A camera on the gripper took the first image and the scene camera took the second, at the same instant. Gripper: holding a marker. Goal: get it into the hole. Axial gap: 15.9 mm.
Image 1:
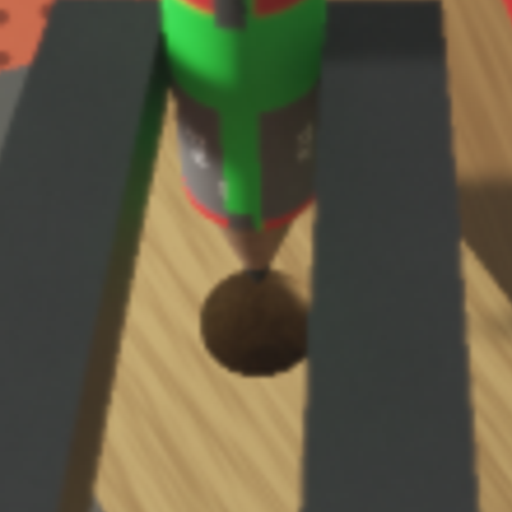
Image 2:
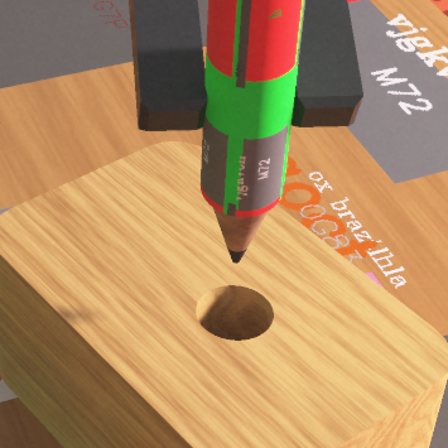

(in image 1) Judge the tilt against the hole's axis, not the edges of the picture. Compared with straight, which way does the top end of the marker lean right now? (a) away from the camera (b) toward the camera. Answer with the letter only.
a
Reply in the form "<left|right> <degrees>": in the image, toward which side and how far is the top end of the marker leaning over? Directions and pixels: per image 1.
right 4
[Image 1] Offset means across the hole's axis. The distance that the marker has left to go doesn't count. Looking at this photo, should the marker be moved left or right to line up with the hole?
It should be moved left.
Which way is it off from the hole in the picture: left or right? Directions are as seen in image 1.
Right
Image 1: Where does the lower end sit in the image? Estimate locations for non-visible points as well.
[257, 277]
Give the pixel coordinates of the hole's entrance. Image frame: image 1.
[259, 321]
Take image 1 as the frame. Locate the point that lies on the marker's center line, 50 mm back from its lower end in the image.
[246, 24]
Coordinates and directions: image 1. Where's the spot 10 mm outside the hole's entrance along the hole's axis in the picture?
[254, 294]
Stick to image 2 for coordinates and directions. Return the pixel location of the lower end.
[236, 260]
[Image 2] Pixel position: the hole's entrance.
[234, 312]
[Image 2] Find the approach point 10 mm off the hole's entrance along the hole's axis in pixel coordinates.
[238, 279]
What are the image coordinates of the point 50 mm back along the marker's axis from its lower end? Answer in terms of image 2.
[249, 90]
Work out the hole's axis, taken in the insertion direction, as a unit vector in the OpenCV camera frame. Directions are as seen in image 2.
[-0.03, 0.74, 0.67]
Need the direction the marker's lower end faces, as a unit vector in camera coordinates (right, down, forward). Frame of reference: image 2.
[0.00, 0.64, 0.76]
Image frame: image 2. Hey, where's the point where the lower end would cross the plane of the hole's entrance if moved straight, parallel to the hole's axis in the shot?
[230, 312]
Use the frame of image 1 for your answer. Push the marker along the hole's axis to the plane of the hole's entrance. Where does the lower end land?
[265, 321]
